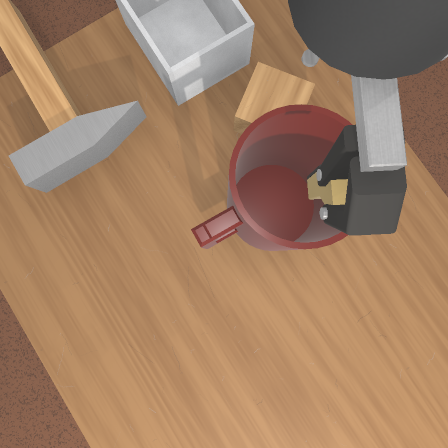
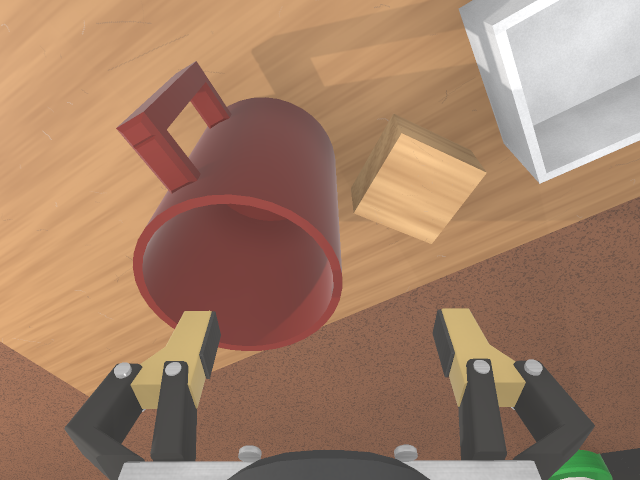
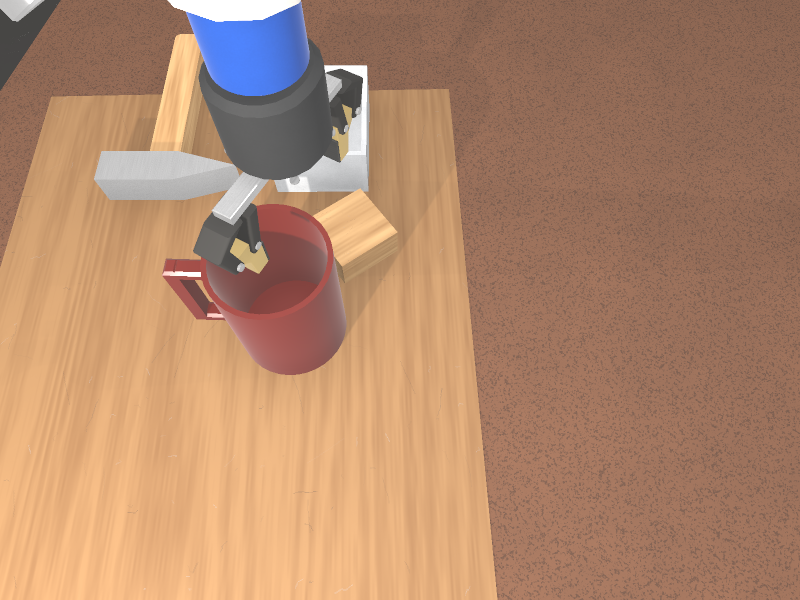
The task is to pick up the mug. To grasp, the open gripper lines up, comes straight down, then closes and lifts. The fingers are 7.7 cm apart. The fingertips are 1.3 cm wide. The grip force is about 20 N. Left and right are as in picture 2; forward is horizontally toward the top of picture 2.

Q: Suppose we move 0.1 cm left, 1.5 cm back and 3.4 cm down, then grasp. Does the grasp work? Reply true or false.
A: true

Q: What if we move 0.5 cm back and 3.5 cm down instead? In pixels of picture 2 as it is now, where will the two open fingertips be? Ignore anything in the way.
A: (236, 270) and (414, 268)

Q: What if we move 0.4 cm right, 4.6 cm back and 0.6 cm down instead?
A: (245, 386) and (422, 385)

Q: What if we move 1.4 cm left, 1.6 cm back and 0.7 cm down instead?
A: (191, 337) and (387, 335)

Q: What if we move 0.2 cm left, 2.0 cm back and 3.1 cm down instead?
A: (234, 300) and (407, 298)
